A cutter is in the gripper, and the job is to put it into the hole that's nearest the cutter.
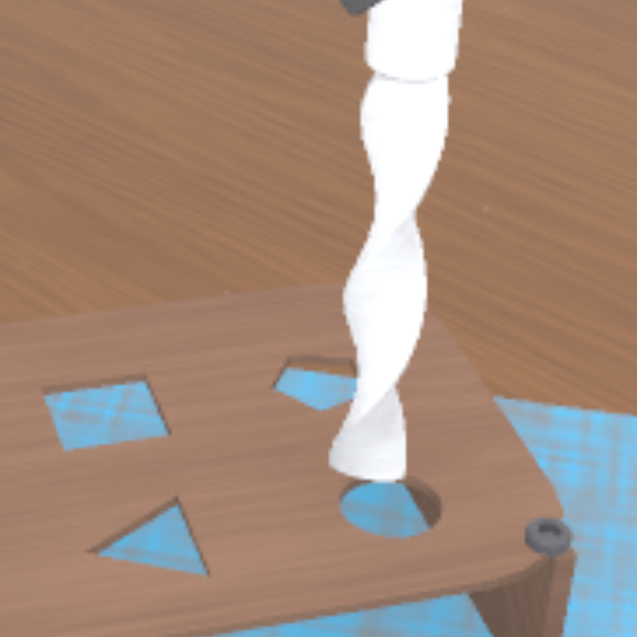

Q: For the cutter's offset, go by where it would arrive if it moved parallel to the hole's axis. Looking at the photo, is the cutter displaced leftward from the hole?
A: Yes
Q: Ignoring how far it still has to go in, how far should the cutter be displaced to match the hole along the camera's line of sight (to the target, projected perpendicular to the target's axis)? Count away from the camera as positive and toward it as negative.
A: -7.0 mm
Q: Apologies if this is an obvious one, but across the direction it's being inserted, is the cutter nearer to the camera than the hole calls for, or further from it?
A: further
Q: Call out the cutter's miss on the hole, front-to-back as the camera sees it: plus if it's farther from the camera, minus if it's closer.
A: +7.0 mm
